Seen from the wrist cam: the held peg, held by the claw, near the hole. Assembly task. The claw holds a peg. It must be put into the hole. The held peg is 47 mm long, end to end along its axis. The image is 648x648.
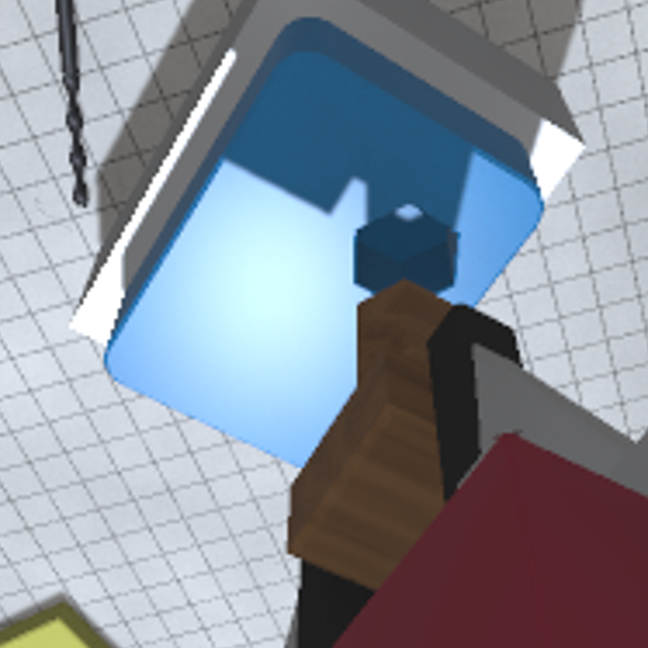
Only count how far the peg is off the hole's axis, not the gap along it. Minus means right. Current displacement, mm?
1 mm
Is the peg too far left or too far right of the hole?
left
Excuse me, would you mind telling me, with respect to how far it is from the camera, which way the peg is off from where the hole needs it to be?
Too far from the camera
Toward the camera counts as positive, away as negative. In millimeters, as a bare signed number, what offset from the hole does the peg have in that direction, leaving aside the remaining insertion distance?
-1
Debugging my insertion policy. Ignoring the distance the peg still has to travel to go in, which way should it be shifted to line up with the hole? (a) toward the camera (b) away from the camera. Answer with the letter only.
a
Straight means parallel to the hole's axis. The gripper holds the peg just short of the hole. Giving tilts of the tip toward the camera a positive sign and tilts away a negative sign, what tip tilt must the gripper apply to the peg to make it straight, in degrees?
+4°
